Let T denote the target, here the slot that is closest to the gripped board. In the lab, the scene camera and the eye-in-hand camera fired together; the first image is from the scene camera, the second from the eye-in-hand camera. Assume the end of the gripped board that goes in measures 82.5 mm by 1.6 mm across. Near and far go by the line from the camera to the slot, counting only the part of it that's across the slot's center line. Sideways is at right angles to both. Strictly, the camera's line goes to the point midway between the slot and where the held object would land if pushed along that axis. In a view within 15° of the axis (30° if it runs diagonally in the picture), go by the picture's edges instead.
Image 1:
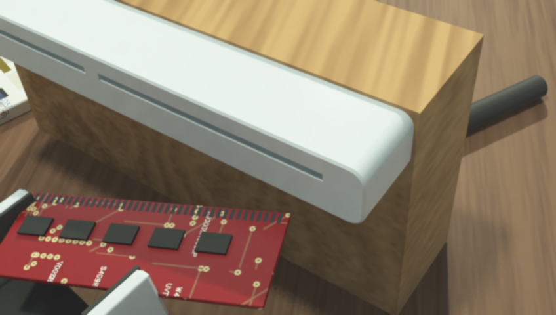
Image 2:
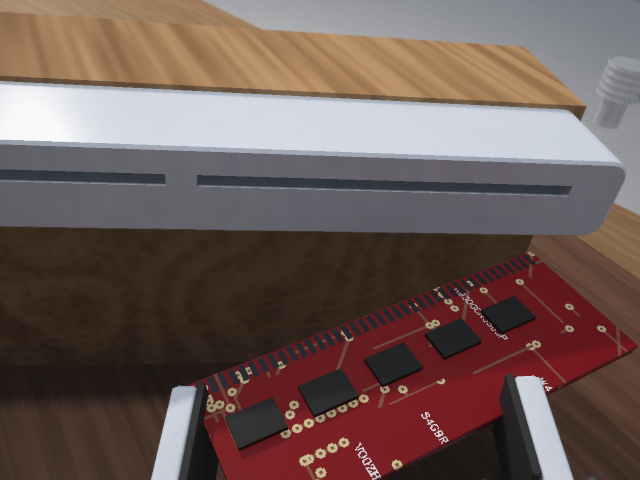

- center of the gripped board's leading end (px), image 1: (155, 203)
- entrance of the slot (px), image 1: (200, 122)
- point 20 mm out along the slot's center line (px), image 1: (154, 164)
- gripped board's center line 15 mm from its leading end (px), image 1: (137, 243)
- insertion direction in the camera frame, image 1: [0.57, -0.60, 0.56]
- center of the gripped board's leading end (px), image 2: (379, 312)
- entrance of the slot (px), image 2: (392, 186)
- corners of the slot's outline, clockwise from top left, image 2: (200, 175), (569, 186), (564, 196), (200, 186)
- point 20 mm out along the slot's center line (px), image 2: (414, 243)
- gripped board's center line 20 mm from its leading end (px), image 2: (435, 384)
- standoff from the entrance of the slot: 20.1 mm
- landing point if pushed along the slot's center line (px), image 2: (363, 251)
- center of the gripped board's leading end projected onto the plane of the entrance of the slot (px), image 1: (198, 162)
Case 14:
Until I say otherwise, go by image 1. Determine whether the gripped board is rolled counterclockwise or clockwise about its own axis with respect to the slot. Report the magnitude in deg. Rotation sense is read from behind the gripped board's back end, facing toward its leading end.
6° counterclockwise
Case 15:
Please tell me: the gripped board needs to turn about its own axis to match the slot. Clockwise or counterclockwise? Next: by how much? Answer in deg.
6° clockwise
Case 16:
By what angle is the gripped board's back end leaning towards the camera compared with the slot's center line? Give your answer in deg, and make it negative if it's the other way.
13
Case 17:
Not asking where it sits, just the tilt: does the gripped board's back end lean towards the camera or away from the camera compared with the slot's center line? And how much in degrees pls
13° towards
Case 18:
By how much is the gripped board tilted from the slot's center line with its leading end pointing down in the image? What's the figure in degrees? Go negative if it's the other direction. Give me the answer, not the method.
-17
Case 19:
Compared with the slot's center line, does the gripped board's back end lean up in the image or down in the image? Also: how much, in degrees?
17° down
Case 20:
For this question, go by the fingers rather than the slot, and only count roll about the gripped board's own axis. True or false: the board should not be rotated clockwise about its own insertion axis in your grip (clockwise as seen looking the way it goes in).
True
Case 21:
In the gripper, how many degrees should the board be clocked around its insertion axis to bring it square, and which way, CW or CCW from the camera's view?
5° CCW
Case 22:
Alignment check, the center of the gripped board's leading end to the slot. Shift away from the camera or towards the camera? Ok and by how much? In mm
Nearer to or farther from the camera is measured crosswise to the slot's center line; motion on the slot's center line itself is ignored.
16.7 mm towards
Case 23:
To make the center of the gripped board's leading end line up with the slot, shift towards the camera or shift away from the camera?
towards
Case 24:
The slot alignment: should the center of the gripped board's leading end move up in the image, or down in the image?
up
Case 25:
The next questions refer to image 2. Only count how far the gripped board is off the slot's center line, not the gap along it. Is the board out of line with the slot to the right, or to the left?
left
